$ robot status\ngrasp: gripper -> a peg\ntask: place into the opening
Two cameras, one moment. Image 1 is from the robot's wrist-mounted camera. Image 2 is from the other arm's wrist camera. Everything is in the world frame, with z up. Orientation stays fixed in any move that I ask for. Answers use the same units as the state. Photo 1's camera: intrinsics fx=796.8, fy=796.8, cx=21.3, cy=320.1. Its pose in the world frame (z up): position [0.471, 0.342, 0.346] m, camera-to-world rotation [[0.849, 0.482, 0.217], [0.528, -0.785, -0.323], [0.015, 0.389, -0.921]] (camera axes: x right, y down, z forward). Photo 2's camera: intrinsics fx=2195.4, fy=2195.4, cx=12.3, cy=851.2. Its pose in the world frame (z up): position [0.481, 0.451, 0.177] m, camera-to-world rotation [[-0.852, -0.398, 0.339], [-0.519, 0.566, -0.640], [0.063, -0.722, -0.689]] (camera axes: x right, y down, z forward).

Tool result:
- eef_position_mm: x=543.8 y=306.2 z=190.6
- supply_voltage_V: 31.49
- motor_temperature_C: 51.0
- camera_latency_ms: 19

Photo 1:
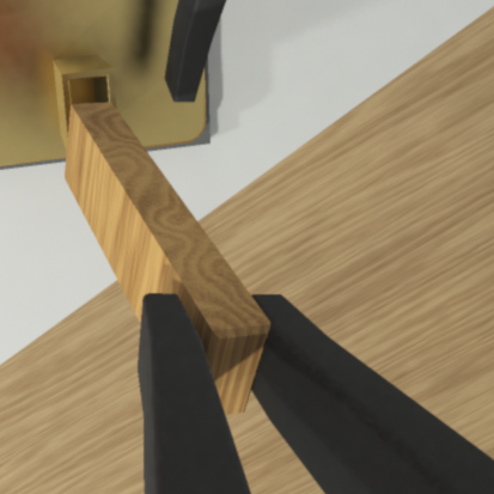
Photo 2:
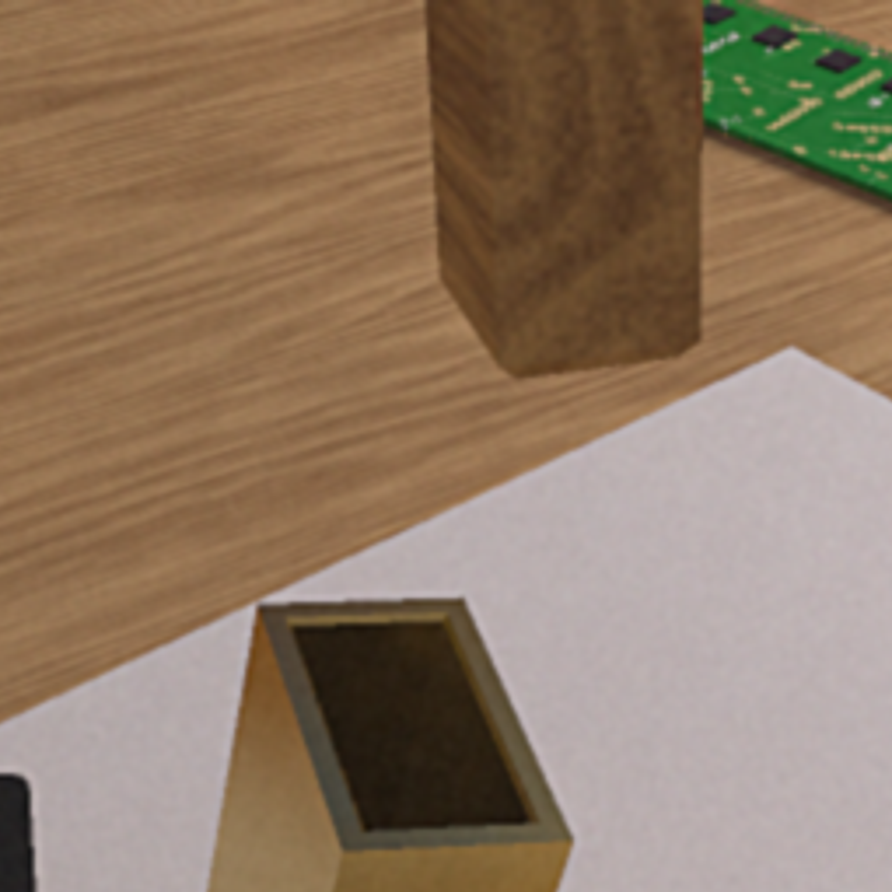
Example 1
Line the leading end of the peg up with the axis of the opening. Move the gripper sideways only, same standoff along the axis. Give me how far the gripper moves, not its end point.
x=2.7 y=4.3 z=0.0
